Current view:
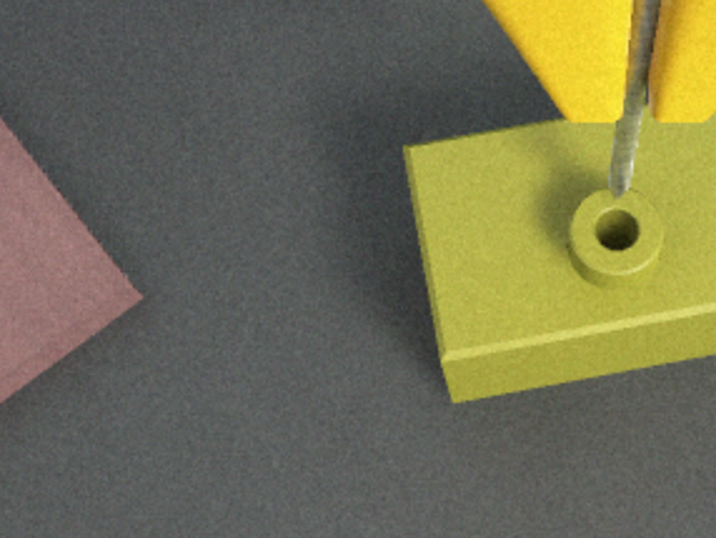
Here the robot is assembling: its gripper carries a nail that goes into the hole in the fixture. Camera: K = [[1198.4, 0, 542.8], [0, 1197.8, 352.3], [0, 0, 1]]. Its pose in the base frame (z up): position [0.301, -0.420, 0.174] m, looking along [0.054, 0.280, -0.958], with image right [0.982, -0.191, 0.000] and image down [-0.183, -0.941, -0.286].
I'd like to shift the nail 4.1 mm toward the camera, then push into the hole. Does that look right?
No. Swing the nail's tail end 4° toward the camera, pivoting on its bottom. Then make that move, and slide it straight in.
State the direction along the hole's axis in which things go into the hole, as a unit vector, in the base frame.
[0.00, 0.00, -1.00]
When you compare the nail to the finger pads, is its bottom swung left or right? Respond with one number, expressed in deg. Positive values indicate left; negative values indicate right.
1
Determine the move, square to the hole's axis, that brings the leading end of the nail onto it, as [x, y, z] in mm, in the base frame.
[-0.8, -4.1, 0.0]
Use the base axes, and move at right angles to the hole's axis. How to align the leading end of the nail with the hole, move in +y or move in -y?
-y
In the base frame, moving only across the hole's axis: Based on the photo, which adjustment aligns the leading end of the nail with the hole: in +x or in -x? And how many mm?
0.8 mm -x
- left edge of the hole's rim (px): (594, 225)
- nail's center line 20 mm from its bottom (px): (628, 118)
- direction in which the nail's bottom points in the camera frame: [-0.01, 0.34, 0.94]
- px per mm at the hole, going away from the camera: 7.1
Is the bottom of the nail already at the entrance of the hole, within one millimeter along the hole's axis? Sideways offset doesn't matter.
yes
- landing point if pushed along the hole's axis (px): (616, 199)
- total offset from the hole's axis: 4.2 mm
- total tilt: 4°
